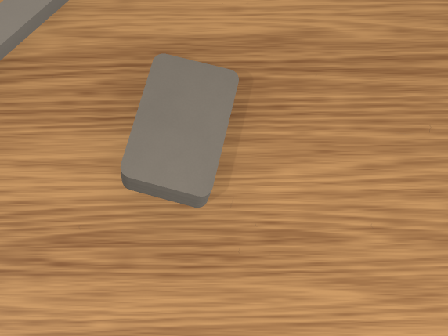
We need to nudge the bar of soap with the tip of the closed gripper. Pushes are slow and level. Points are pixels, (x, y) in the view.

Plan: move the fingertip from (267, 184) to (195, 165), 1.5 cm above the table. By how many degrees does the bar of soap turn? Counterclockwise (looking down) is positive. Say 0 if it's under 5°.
-28
